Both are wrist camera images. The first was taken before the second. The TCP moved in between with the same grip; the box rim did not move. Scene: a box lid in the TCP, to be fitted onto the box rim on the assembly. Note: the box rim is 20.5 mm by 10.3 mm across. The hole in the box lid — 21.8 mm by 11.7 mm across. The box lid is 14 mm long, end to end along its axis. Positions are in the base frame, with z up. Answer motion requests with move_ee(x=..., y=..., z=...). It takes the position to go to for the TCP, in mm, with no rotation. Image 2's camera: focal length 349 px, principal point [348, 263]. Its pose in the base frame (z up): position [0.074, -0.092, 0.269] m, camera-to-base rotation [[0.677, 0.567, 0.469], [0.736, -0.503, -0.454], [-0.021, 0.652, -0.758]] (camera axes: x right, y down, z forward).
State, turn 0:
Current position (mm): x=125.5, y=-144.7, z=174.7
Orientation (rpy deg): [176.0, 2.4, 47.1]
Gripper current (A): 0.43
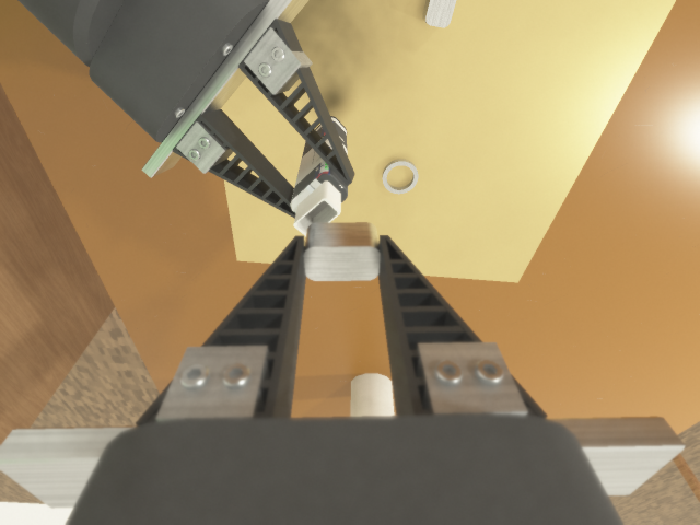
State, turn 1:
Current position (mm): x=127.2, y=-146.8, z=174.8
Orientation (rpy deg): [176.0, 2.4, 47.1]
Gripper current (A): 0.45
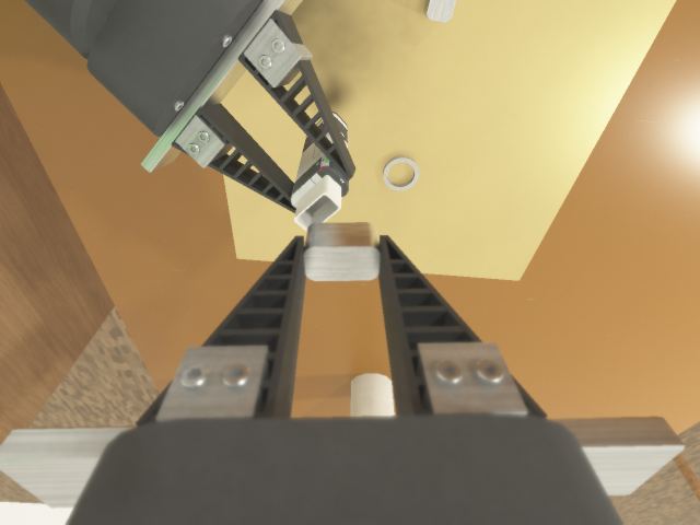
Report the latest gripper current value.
0.45 A

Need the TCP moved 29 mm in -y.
move_ee(x=127.2, y=-175.8, z=174.8)
